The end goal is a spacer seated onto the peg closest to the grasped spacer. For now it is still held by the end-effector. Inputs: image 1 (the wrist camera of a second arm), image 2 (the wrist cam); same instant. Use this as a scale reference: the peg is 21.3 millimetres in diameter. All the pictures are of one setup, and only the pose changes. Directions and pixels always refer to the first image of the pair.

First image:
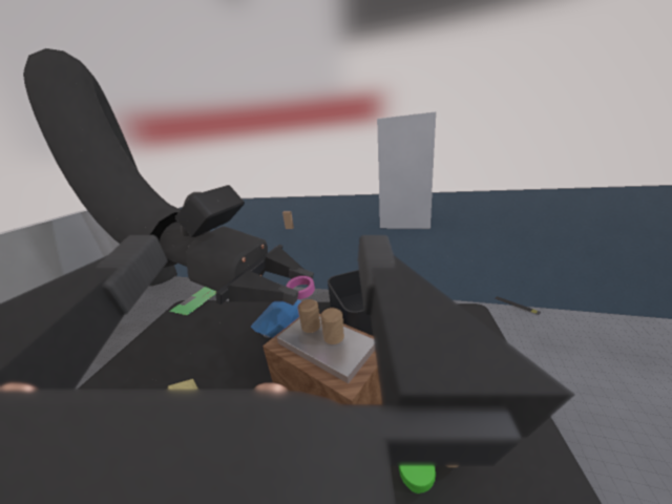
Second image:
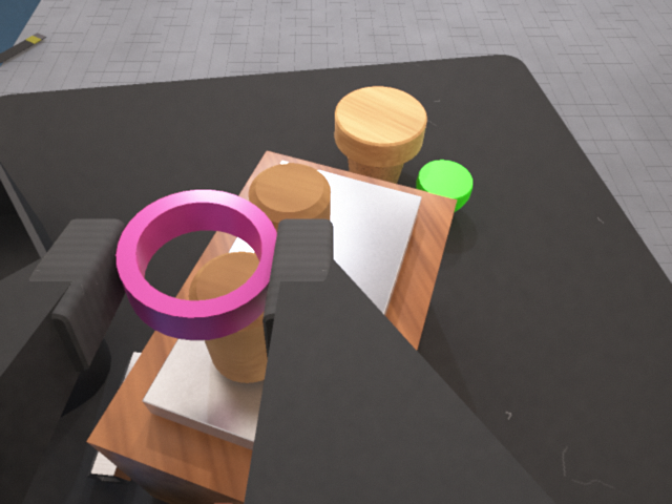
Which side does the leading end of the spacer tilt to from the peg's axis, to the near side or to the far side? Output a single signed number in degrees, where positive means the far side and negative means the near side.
5

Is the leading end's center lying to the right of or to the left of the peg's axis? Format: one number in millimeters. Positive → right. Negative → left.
-4

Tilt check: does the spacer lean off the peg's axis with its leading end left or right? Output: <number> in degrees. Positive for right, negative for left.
3

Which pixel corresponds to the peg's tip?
[307, 304]

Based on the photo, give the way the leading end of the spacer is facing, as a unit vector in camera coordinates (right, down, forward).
[0.14, 0.86, 0.50]

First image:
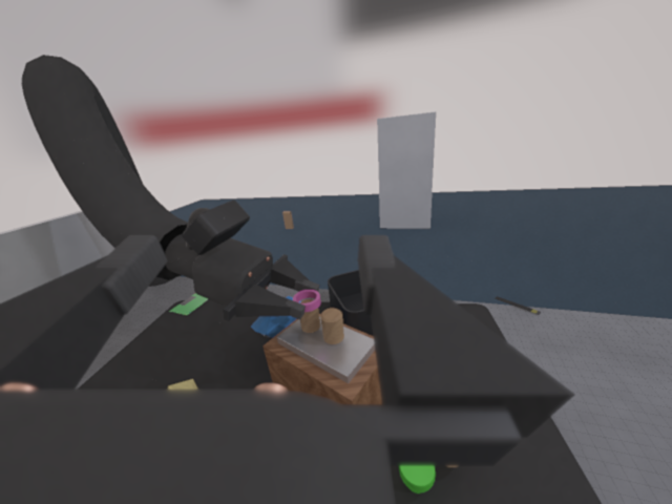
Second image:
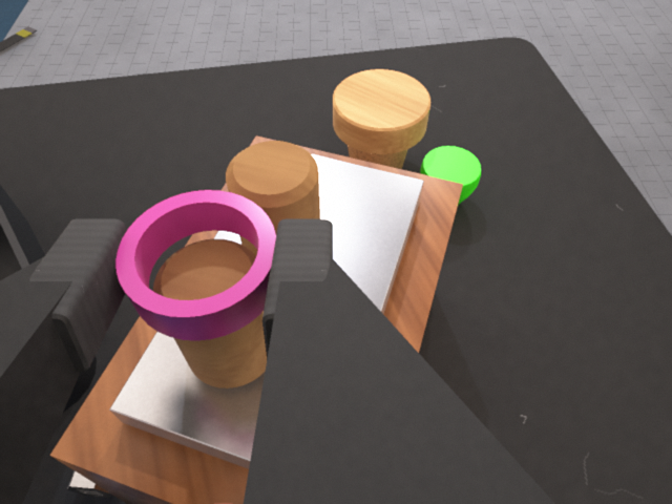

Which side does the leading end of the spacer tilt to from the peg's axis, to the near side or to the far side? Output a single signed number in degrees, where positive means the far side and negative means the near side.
0

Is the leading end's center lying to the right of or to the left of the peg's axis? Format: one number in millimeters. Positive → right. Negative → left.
0

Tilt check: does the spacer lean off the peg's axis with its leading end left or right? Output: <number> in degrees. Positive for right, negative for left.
0

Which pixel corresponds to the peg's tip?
[307, 304]

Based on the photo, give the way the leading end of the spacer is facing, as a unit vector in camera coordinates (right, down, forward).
[0.10, 0.91, 0.41]

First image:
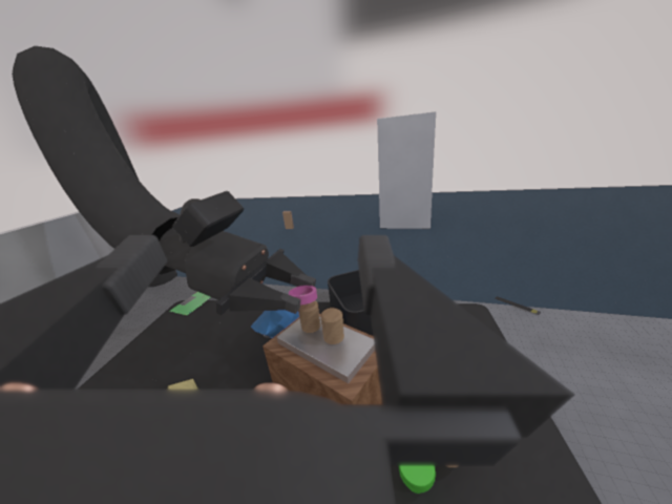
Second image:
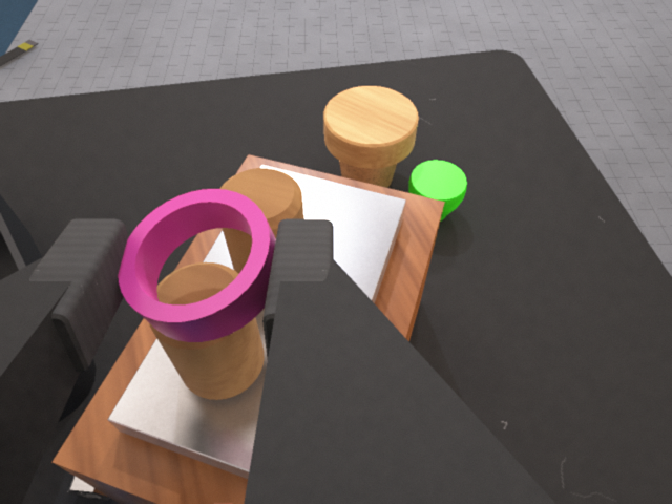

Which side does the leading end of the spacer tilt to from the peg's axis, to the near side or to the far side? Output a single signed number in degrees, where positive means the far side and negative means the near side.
-10

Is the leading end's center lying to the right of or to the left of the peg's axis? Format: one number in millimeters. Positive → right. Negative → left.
-3

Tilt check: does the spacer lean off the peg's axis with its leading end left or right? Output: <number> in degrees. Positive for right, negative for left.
-2

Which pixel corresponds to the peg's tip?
[307, 304]

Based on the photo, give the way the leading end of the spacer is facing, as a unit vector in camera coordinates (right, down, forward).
[0.10, 0.96, 0.24]
